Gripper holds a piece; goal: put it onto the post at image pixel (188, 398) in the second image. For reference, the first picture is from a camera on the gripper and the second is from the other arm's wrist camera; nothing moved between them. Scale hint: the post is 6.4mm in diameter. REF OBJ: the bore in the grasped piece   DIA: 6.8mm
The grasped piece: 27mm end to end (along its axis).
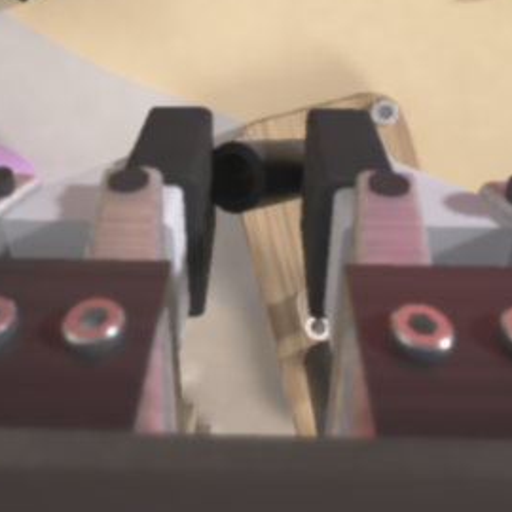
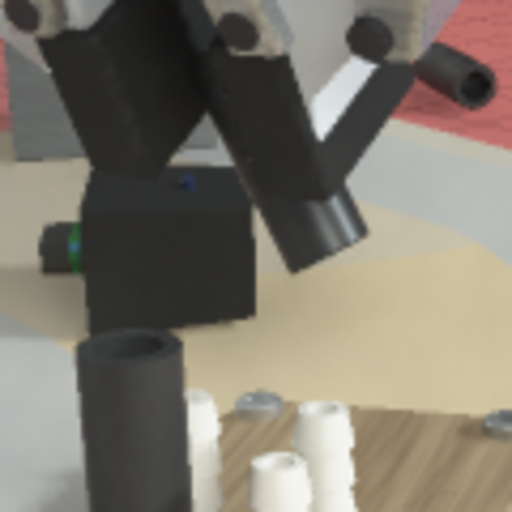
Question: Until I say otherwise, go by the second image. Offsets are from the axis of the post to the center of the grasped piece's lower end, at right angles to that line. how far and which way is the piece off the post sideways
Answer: 16.3 mm right
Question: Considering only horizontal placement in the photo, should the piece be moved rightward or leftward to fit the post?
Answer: It should be moved leftward.
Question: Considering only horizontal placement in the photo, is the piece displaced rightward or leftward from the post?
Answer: It's displaced rightward.
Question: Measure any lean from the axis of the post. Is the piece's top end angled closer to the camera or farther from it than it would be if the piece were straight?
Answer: It's angled farther from the camera.
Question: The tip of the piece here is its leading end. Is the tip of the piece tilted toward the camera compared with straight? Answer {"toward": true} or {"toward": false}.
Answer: {"toward": true}
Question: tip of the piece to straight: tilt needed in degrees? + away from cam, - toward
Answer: +18°
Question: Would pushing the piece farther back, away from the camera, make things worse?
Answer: Yes
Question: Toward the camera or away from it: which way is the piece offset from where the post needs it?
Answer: Away
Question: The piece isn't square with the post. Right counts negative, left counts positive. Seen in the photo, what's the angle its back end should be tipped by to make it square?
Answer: -25°
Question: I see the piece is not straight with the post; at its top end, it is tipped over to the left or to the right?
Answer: It is tipped to the left.
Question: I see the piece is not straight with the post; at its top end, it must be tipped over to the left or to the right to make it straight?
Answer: It must be tipped to the right.
